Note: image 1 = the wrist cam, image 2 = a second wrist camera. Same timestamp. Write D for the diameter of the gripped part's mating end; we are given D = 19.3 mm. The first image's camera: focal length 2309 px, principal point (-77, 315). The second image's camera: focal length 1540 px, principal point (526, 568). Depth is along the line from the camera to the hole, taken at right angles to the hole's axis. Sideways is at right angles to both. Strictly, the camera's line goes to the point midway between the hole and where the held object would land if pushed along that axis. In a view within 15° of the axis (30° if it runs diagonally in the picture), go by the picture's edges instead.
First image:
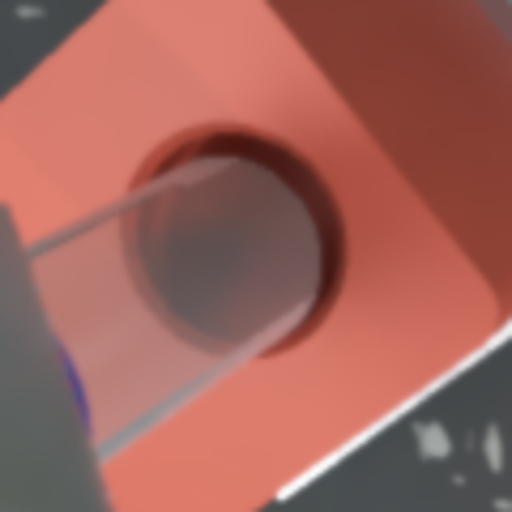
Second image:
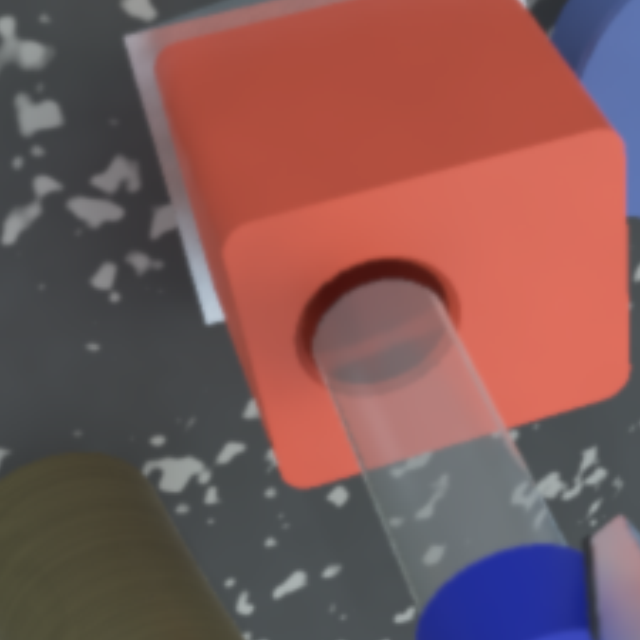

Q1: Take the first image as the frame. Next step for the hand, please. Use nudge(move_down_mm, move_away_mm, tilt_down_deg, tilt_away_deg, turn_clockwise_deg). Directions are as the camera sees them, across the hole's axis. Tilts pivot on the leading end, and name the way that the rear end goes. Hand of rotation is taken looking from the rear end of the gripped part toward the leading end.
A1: nudge(-0.8, 0.5, 0, 0, 0)
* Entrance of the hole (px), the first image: (230, 242)
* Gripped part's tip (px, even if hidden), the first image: (230, 251)
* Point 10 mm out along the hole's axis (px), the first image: (189, 266)
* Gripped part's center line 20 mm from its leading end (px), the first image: (145, 303)
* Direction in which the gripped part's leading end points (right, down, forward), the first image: [0.50, -0.26, 0.83]
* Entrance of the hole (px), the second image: (379, 329)
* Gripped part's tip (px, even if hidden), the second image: (379, 334)
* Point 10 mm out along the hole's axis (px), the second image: (399, 372)
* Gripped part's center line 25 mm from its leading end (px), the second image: (433, 450)
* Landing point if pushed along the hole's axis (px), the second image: (375, 325)
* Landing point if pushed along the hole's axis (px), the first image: (239, 246)
